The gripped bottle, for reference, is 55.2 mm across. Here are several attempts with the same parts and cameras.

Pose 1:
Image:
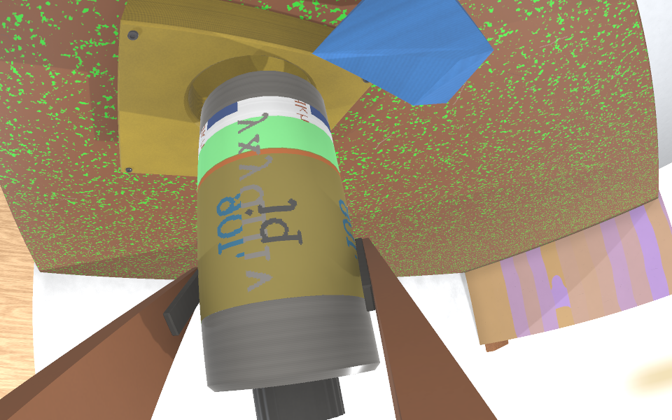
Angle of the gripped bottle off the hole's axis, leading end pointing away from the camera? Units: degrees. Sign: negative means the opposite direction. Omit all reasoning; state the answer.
7
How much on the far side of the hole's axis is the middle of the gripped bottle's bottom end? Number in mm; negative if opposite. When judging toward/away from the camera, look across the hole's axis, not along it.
-3
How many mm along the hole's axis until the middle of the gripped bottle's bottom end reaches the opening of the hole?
10 mm

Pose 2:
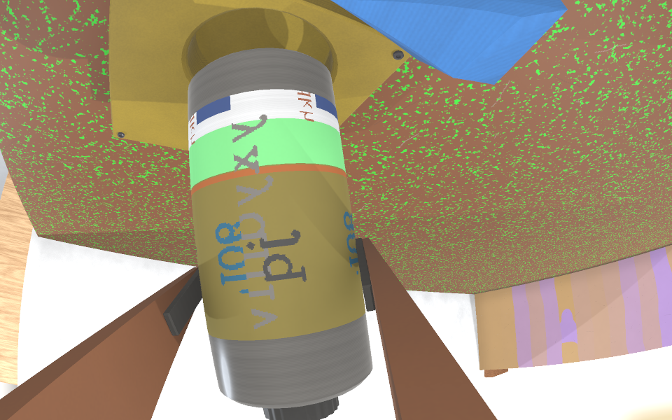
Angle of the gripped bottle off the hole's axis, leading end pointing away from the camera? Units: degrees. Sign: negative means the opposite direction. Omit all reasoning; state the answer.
-12
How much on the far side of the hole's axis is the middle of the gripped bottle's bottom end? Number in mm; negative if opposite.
1
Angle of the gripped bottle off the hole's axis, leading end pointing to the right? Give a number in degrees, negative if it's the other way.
-10
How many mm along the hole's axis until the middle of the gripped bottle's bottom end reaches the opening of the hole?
7 mm

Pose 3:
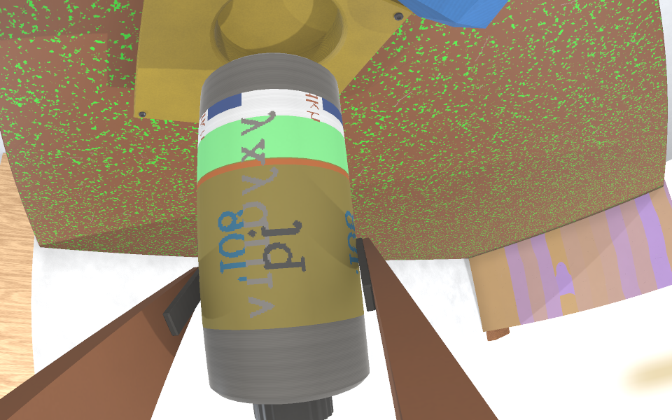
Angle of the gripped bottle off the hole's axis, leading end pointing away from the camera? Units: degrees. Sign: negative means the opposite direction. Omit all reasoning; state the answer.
-6
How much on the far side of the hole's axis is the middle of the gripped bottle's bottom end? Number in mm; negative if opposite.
1
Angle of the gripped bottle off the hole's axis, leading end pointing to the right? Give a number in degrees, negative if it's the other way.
2
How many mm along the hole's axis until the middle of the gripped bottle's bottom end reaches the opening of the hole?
31 mm

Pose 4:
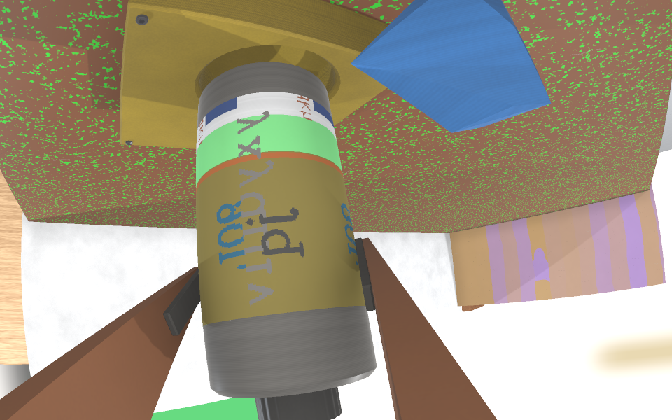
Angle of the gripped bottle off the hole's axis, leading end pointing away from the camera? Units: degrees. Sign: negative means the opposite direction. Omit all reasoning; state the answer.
10
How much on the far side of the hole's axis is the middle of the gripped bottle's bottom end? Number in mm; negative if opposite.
2
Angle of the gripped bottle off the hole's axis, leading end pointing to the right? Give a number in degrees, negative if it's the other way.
-2
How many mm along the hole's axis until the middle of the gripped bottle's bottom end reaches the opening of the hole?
6 mm

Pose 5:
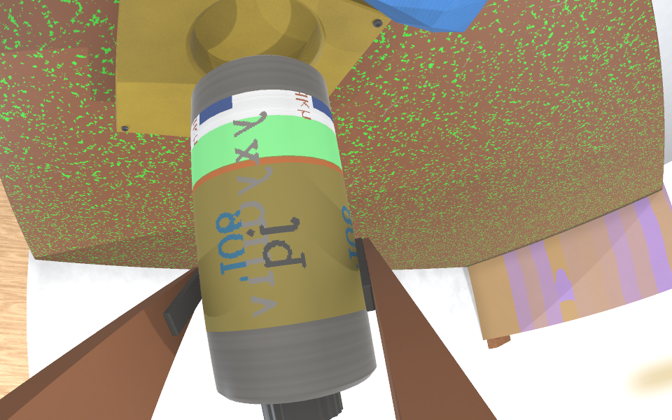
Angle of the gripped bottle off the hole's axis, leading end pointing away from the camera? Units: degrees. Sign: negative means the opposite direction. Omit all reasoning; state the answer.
-6
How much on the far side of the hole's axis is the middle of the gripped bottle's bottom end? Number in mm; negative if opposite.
3
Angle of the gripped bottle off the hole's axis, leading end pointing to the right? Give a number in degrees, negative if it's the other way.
-1
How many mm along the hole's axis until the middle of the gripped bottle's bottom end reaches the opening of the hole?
26 mm

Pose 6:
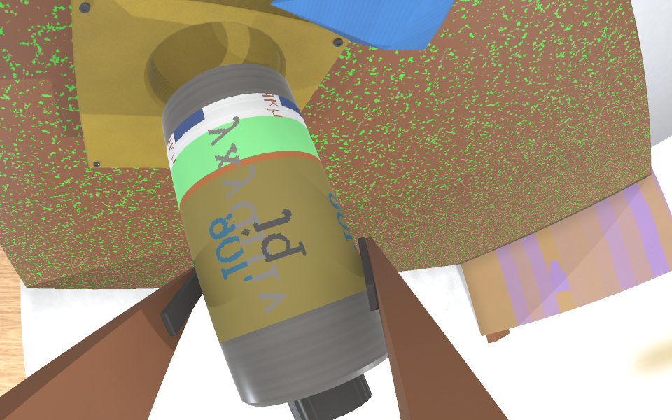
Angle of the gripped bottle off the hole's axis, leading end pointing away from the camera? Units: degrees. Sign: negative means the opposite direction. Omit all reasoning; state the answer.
-2
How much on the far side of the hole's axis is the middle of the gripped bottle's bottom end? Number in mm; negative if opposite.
3
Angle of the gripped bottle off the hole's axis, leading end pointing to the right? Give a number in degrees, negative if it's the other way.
-9
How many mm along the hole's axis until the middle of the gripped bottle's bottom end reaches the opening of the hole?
15 mm

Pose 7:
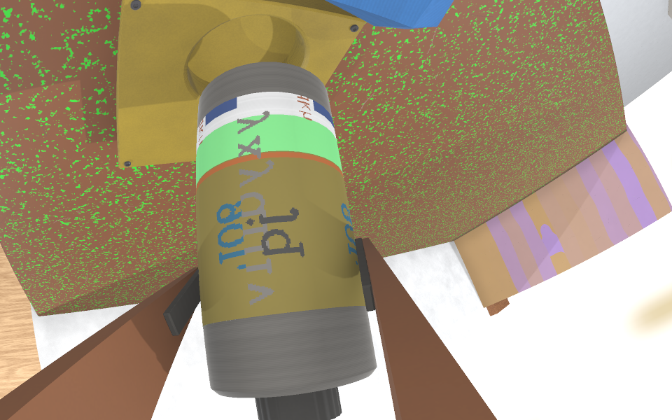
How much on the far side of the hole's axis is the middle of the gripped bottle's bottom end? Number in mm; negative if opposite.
-4
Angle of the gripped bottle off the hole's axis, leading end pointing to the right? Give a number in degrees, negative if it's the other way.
12
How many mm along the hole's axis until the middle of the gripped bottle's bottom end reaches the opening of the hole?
28 mm
